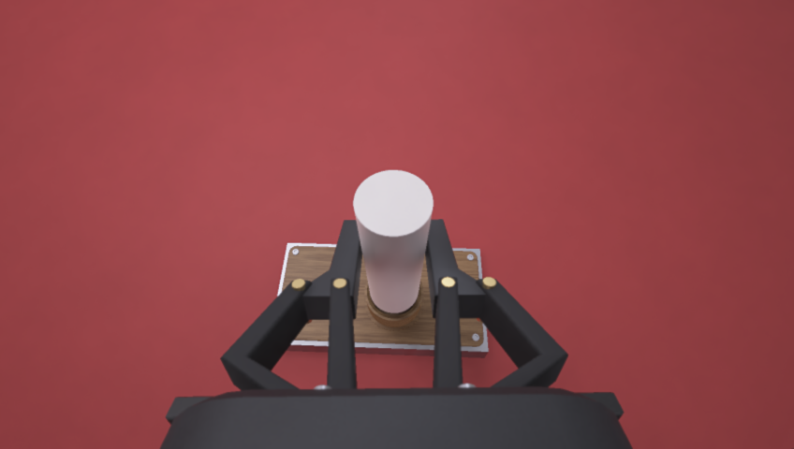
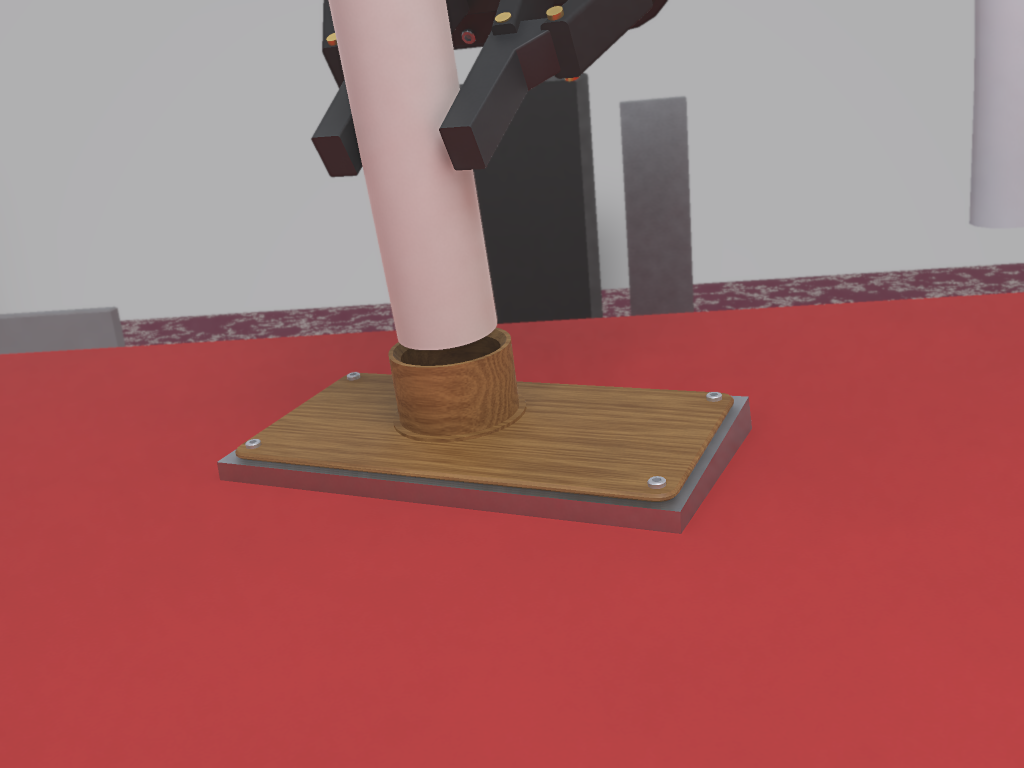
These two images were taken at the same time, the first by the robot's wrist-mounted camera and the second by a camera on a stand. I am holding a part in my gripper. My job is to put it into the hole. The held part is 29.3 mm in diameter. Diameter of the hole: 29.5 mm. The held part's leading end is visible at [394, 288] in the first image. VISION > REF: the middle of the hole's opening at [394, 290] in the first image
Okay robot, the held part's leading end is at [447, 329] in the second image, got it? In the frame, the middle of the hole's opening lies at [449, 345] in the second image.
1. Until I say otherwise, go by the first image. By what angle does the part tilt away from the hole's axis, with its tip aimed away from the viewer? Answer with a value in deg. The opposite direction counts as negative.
-3

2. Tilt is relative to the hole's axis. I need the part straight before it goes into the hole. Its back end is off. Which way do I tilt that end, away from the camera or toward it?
Toward the camera.
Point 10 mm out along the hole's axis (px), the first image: [394, 286]
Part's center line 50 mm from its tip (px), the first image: [393, 253]
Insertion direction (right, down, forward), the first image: [0.00, 0.45, 0.89]
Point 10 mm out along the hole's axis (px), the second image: [444, 312]
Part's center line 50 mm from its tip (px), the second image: [416, 159]
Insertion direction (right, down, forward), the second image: [0.12, 0.92, 0.36]
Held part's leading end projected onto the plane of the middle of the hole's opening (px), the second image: [449, 345]
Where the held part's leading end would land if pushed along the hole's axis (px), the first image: [394, 291]
